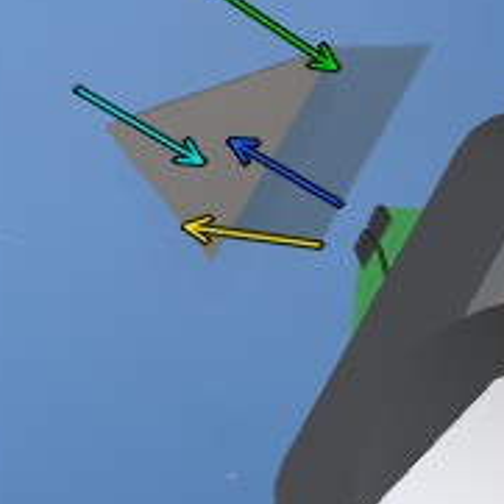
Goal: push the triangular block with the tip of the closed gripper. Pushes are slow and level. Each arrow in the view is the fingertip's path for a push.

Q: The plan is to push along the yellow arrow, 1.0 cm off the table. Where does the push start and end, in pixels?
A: From (319, 245) to (186, 226)

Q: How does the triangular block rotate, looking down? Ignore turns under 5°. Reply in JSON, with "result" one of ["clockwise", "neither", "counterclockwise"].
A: {"result": "clockwise"}
